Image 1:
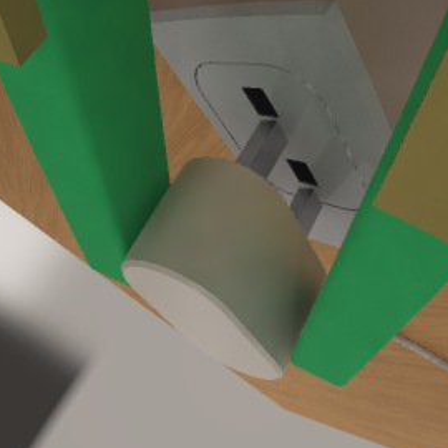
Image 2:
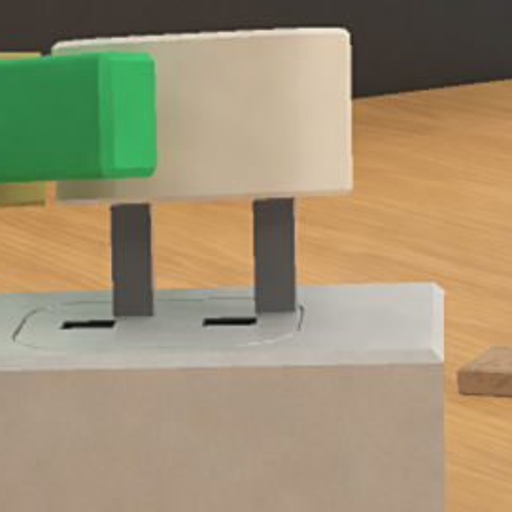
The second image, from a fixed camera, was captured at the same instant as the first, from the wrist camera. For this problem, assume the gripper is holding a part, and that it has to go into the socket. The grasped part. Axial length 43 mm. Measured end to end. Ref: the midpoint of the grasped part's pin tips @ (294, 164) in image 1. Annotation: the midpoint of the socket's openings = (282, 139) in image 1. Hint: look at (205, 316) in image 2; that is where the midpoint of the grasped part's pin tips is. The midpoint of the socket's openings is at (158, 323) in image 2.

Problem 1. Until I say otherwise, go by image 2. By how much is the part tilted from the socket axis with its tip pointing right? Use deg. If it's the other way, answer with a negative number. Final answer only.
0
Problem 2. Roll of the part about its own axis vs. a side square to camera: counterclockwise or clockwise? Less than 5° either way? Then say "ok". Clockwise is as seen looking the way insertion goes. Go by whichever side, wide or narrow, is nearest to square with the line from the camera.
clockwise
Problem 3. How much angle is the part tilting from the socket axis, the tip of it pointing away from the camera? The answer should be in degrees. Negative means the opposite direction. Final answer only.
-9
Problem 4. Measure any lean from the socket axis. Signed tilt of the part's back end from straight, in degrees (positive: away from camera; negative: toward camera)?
+9°
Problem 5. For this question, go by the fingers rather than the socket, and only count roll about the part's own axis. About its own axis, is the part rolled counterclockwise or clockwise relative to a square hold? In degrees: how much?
31° counterclockwise
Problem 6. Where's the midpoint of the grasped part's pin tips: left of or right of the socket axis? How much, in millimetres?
7.2 mm right
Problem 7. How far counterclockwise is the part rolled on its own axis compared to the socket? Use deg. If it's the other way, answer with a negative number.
-2
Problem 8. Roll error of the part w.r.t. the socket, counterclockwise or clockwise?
clockwise
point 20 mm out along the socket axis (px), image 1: (230, 208)
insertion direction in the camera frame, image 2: [0.07, 0.96, 0.28]
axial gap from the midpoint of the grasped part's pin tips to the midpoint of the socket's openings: 0.8 mm
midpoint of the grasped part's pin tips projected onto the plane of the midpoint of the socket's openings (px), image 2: (205, 321)
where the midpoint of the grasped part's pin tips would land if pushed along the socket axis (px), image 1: (296, 161)
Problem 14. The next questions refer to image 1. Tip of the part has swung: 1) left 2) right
1
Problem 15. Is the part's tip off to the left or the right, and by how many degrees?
The left, 6°
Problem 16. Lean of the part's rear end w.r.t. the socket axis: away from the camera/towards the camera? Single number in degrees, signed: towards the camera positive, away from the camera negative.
7
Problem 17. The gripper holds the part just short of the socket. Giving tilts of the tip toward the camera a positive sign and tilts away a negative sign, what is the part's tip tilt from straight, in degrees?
-7°
